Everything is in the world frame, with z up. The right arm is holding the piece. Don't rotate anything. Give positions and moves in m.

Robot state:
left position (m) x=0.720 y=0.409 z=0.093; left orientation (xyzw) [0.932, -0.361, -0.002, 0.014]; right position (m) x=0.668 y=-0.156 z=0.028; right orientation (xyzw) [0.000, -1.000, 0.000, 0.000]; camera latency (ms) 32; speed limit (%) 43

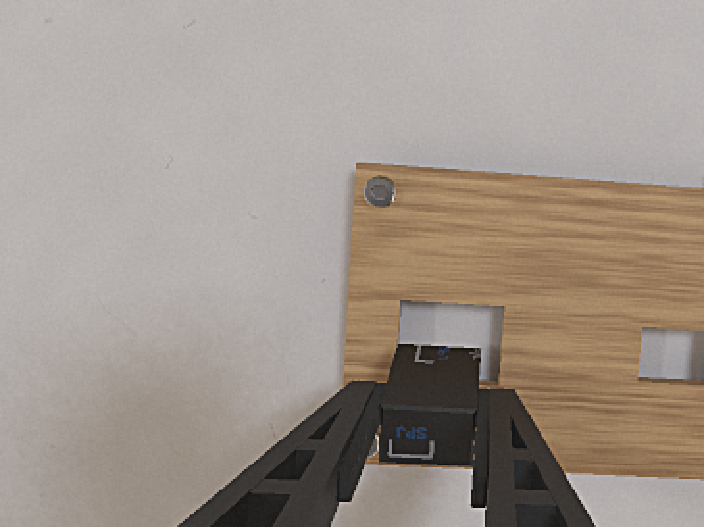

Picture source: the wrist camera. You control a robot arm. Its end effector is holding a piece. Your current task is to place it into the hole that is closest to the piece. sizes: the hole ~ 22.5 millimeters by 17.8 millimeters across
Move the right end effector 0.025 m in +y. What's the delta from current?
x=0.000 y=0.025 z=0.000
